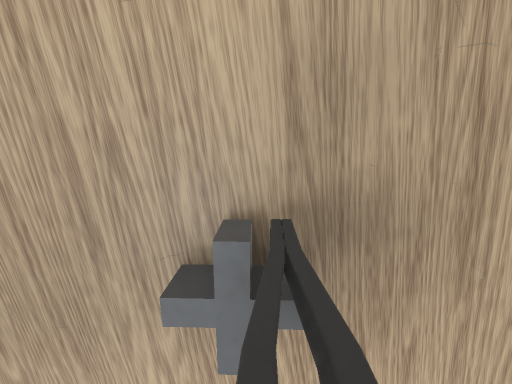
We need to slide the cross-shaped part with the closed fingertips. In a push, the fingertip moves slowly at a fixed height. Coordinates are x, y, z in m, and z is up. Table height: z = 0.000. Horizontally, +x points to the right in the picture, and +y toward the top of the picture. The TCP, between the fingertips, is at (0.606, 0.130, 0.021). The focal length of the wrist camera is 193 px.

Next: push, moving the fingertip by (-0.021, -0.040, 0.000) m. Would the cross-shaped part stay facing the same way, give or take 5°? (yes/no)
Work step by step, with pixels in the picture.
The push goes from (280, 230) to (245, 287).
In the picture, it goes mostly down.
The center of mass is at (235, 293). Projected to the push's height, it's at (235, 298).
The push's line passes through the center of mass.
Pushing down, through the center of mass, slides it with almost no turn.
Answer: yes

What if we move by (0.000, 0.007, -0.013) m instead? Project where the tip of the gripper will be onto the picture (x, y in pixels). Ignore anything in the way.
(278, 213)

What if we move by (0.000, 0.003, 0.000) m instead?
(280, 226)

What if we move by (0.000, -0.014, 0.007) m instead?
(281, 258)

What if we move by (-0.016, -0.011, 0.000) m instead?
(254, 246)
